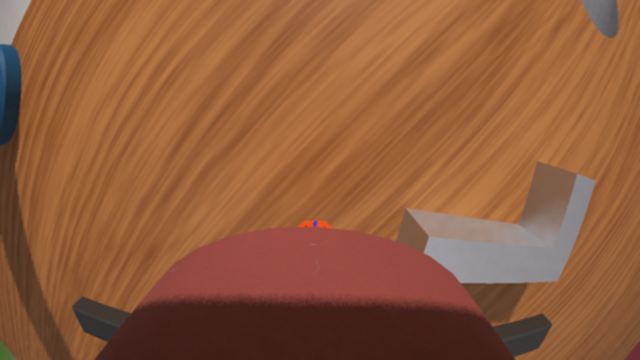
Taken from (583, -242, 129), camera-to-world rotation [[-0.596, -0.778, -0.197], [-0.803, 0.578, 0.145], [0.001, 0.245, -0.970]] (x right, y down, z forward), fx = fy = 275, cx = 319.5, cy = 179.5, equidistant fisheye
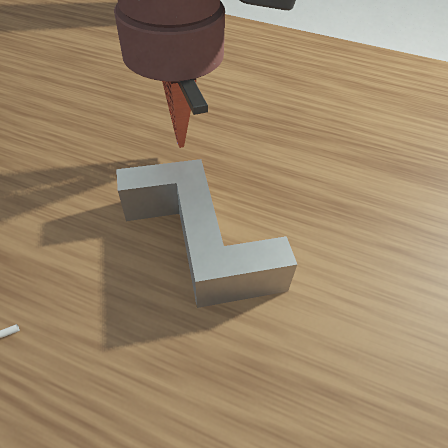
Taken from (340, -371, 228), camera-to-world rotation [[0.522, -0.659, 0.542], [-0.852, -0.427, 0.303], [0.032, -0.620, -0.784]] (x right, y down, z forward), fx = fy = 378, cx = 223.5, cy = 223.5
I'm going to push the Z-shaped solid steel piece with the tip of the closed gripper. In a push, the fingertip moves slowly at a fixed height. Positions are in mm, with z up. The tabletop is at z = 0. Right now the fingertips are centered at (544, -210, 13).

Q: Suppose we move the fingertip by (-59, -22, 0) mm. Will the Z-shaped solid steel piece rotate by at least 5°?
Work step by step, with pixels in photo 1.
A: The push goes from (315, 225) to (416, 281).
In photo 1, it goes mostly right.
The center of mass is at (492, 249). Projected to the push's height, it's at (489, 246).
The push's line passes below the center of mass.
Pushing right, below the center of mass, turns it counterclockwise.
Answer: Yes

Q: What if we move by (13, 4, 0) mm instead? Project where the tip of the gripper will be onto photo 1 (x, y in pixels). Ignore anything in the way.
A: (291, 209)

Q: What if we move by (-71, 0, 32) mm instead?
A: (404, 356)

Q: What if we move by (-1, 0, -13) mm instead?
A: (317, 216)

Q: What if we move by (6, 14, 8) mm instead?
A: (281, 240)
